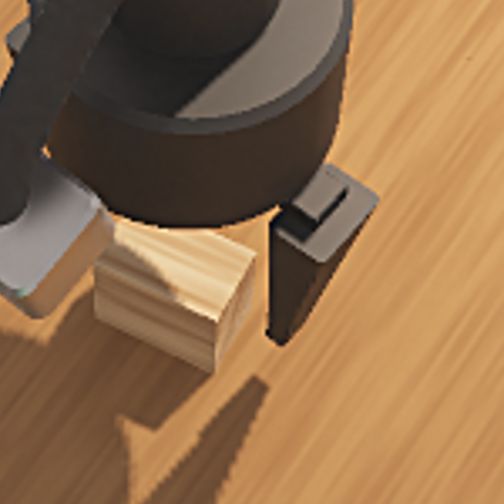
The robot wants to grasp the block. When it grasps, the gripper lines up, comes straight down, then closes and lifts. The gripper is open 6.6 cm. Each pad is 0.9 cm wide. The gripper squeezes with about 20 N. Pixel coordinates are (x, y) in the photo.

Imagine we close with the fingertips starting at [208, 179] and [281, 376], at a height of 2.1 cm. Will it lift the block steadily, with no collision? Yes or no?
No
